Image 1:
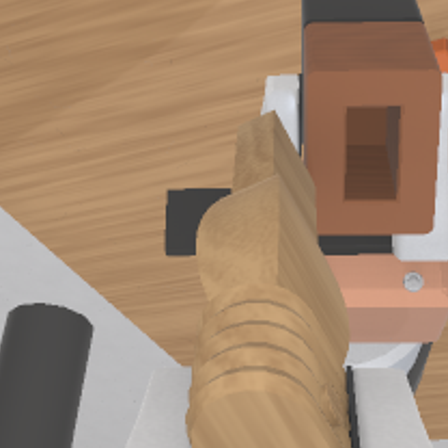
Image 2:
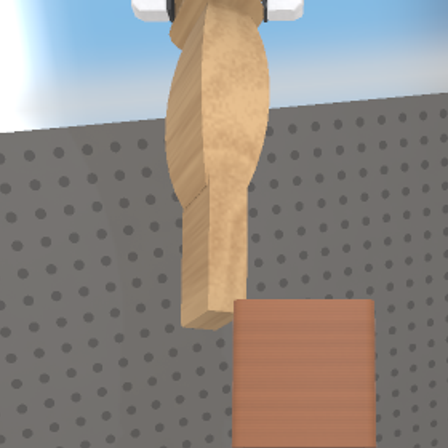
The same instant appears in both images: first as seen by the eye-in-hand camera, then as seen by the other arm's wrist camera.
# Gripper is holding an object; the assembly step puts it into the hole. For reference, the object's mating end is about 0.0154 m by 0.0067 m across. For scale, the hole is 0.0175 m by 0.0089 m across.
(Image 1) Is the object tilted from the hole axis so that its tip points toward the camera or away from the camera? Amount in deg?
0°
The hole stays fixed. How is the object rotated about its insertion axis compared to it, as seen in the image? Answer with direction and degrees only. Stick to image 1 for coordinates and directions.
counterclockwise 25 degrees
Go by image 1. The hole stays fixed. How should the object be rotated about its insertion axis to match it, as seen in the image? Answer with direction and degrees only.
clockwise 25 degrees
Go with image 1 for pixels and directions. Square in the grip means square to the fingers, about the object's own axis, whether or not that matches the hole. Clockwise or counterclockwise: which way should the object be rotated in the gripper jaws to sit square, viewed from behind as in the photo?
Clockwise
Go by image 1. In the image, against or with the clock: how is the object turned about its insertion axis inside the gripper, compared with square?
against the clock
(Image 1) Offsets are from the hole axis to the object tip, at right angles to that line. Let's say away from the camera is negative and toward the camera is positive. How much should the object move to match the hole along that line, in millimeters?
-2.0 mm
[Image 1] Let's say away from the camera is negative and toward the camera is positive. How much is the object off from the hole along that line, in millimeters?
+2.0 mm
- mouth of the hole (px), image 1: (372, 155)
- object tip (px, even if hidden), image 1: (277, 153)
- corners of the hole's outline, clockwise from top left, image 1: (346, 108), (400, 107), (396, 201), (344, 202)
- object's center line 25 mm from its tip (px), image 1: (275, 230)
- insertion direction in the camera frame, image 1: [0.03, -0.46, 0.89]
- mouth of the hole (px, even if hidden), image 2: (303, 320)
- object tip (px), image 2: (212, 320)
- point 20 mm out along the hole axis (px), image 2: (303, 209)
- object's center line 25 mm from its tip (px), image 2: (214, 183)
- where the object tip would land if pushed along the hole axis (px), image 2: (212, 321)
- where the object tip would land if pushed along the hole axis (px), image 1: (277, 152)
